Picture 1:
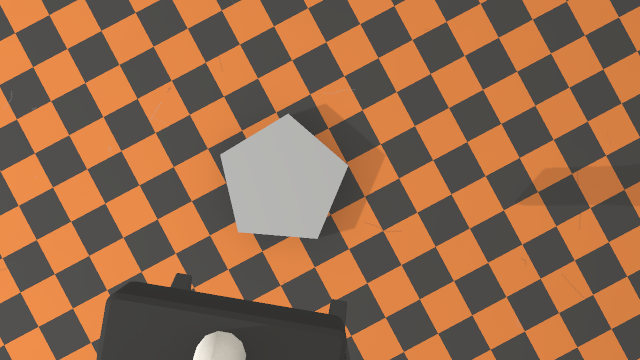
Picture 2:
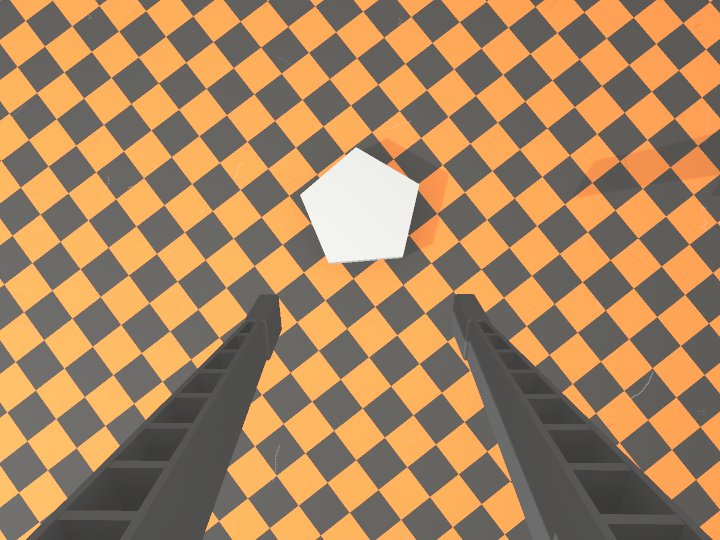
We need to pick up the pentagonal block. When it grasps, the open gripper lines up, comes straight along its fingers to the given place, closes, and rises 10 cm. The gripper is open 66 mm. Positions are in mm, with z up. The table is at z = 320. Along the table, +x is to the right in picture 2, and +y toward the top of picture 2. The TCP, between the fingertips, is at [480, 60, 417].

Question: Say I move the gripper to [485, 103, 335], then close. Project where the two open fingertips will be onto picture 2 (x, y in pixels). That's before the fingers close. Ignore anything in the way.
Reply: [320, 232] and [429, 232]

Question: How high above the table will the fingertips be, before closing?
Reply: 15 mm

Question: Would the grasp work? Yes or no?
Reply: No

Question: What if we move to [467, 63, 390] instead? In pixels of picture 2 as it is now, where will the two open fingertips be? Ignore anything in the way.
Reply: [267, 302] and [411, 301]

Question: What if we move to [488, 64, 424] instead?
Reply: [297, 302] and [478, 301]

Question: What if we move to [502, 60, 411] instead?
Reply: [339, 311] and [505, 311]

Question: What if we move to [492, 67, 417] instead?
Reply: [313, 294] and [485, 294]
